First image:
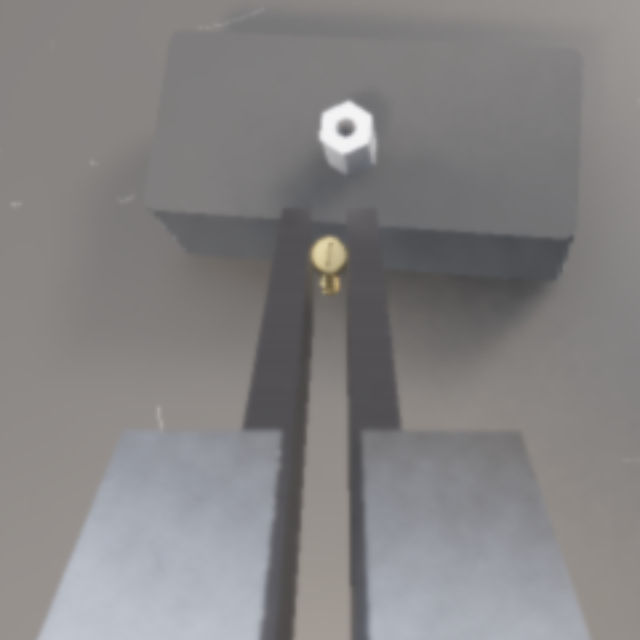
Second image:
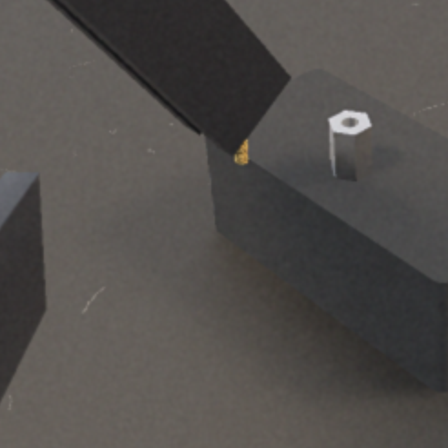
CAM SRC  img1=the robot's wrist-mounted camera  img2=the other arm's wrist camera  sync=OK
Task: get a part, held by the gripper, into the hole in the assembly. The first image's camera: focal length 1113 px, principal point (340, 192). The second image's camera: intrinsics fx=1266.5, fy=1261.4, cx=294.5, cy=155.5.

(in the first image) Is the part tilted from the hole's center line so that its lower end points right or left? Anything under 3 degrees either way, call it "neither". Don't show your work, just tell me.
left
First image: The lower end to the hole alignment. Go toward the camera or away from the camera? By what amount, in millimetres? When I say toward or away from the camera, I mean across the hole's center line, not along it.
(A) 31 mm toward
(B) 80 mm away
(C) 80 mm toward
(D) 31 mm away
D
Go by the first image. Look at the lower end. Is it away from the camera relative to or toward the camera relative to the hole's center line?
toward
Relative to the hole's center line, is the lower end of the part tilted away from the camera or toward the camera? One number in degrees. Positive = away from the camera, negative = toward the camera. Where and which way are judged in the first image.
4
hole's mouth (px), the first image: (345, 127)
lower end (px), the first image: (330, 288)
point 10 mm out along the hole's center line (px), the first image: (340, 107)
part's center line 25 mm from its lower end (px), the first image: (329, 255)
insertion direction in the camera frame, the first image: [0.10, 0.32, 0.94]
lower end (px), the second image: (241, 160)
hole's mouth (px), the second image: (349, 122)
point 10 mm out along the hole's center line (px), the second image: (348, 87)
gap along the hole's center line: 6 mm
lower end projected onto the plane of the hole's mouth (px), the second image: (243, 183)
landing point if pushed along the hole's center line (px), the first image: (334, 296)
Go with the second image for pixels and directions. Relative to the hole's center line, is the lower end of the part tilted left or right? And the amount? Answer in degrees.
Unclear from this view: probably between 27 degrees left and 5 degrees right. I'd look again from closer, or from another side.
